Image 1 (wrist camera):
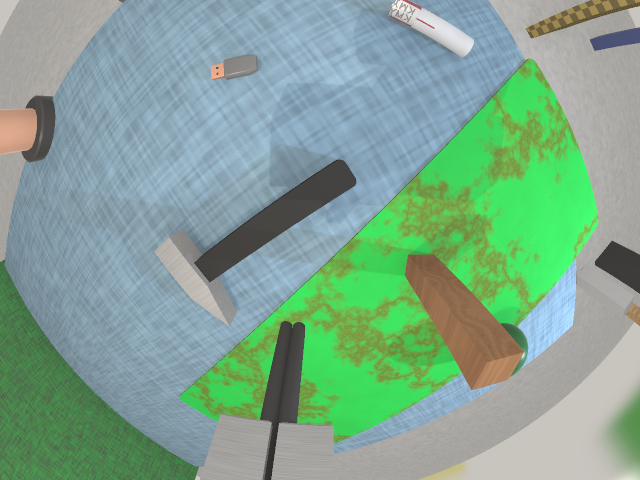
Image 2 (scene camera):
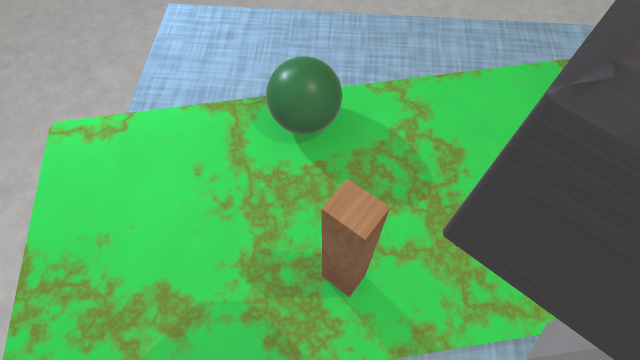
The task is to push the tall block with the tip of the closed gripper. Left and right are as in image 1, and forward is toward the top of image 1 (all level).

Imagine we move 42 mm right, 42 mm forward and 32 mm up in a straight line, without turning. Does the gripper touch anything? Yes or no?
No
